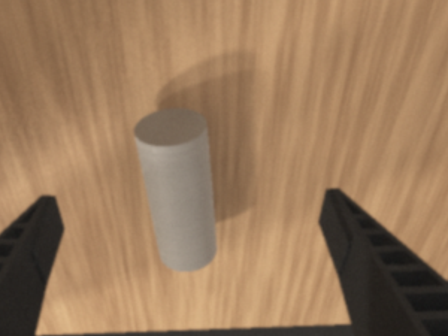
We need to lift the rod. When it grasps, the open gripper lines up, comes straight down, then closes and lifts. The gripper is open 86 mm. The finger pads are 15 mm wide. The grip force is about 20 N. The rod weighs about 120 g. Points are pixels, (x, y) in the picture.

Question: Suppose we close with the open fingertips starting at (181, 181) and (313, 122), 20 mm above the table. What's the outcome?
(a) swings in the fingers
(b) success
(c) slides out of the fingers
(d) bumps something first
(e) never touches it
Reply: d
